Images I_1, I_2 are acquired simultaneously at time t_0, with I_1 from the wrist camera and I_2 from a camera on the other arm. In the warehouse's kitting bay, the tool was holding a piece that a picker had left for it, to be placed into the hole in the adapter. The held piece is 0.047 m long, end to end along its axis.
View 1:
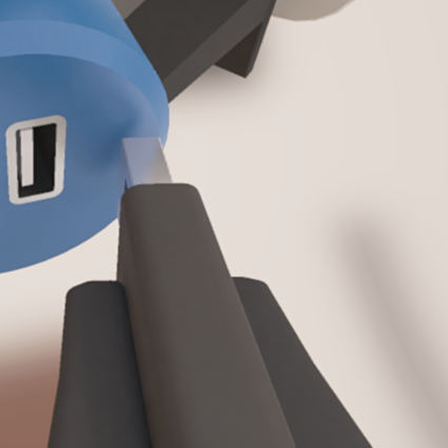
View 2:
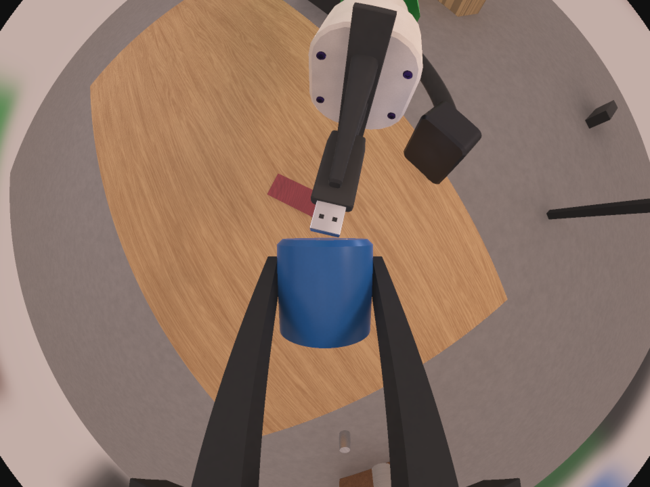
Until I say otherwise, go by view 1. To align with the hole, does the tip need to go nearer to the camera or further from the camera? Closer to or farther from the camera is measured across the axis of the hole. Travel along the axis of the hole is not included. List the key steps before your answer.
View 1: tip at (137, 177), hole at (36, 162)
View 2: tip at (324, 233), hole at (332, 239)
Let g be the gap along the axis, d the offset away from view 1's camera, and s the offset to the right in view 1
s ≈ 10.4 mm
In view 1 it looks 5.8 mm out along the axis: 0.77 g + 0.64 d - 0.06 s = 5.8
In view 2 it looks -3.0 mm across the axis (right is positive): -0.94 d + 0.34 s = -3.0
Solving: g = 2.6 mm, d = 7.0 mm
=> nearer
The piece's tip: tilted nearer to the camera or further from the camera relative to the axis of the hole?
further
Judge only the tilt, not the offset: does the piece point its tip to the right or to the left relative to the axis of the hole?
right
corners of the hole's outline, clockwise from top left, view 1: (15, 129), (56, 121), (54, 191), (17, 198)
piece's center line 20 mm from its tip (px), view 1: (168, 305)
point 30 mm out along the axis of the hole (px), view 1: (127, 423)
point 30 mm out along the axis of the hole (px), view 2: (332, 172)
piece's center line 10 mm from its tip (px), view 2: (330, 209)
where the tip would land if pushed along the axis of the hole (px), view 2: (324, 239)
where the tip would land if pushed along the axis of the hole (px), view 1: (129, 161)
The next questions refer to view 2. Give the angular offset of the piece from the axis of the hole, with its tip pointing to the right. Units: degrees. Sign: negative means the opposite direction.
-13
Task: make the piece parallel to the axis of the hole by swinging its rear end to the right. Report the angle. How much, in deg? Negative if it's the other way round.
-13
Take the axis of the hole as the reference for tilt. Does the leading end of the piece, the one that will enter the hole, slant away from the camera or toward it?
toward
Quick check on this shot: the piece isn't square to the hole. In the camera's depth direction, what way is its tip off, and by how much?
Toward the camera, 15°
